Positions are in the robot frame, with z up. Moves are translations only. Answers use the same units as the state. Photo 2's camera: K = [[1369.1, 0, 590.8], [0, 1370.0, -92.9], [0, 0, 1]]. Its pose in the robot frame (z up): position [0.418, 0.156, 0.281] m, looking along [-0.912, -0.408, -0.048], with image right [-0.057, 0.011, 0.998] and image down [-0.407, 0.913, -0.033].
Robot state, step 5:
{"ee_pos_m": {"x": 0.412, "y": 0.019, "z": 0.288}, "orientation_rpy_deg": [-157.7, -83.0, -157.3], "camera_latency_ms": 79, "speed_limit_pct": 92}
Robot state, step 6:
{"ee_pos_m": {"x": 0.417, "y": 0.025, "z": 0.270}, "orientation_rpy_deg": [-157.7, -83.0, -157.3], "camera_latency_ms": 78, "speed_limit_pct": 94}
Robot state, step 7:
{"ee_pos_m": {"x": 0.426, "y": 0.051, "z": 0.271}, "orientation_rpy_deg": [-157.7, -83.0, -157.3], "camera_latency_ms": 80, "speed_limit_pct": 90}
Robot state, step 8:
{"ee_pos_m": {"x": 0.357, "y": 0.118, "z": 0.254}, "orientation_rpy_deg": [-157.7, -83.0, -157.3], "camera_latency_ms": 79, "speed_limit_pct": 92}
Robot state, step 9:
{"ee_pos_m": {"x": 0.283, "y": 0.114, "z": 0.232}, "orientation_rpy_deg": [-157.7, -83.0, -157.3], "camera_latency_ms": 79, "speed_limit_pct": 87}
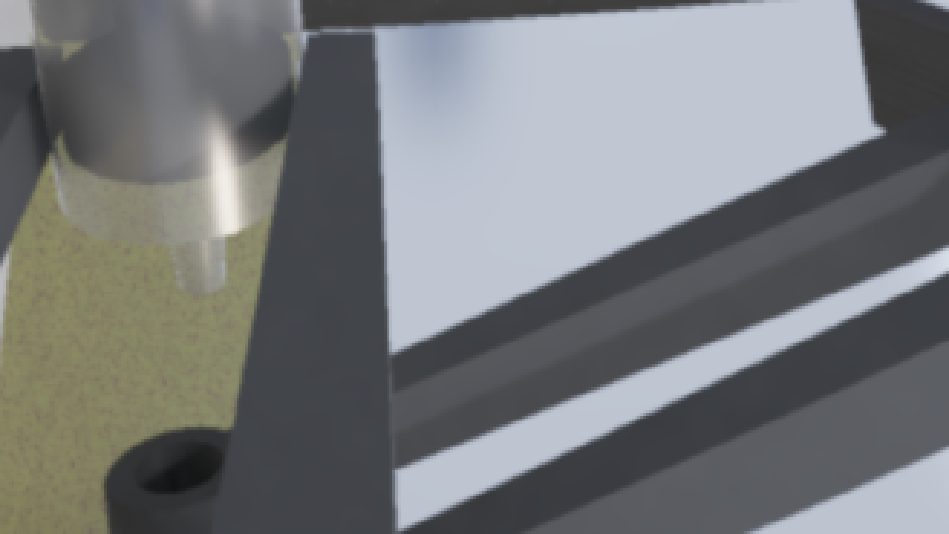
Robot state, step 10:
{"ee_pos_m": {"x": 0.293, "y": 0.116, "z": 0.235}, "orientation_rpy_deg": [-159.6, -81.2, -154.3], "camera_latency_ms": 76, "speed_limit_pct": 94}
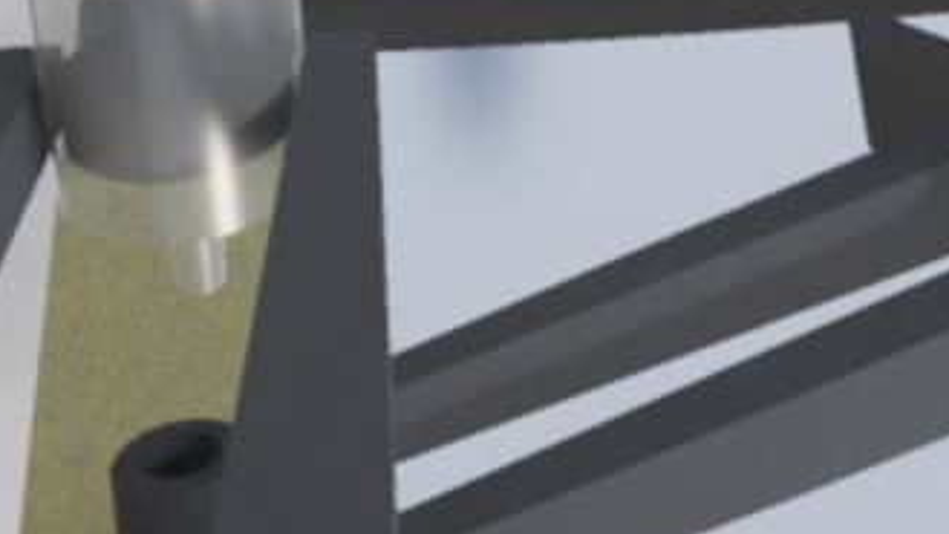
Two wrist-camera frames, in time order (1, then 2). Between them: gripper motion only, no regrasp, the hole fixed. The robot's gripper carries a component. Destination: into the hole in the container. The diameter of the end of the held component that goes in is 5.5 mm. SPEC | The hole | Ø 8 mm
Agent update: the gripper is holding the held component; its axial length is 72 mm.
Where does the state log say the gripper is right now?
{"x": 0.293, "y": 0.116, "z": 0.235}
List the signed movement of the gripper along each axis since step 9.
{"x": 0.010, "y": 0.002, "z": 0.003}
